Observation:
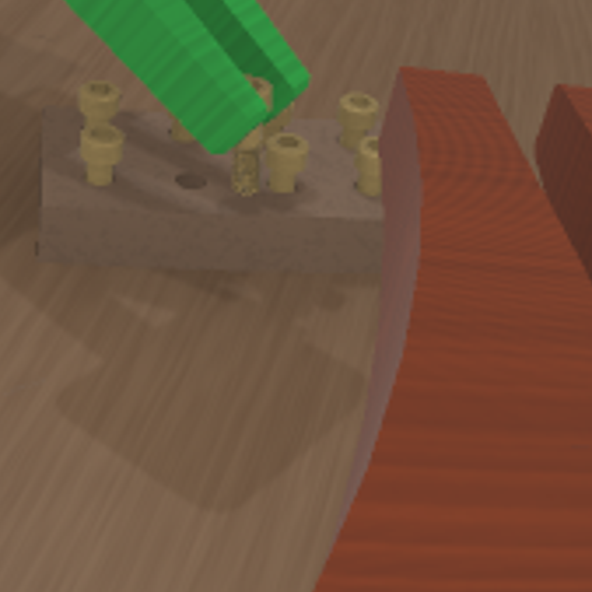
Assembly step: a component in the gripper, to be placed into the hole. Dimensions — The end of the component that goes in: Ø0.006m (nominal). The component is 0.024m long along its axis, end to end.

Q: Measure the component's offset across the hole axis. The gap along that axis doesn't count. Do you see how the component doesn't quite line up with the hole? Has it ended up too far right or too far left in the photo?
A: It's ended up too far right.

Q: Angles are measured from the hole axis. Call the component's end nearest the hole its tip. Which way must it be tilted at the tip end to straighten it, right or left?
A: left

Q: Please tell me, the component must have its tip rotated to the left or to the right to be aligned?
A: To the left.

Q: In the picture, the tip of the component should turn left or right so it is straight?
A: left

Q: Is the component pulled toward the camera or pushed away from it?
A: pulled
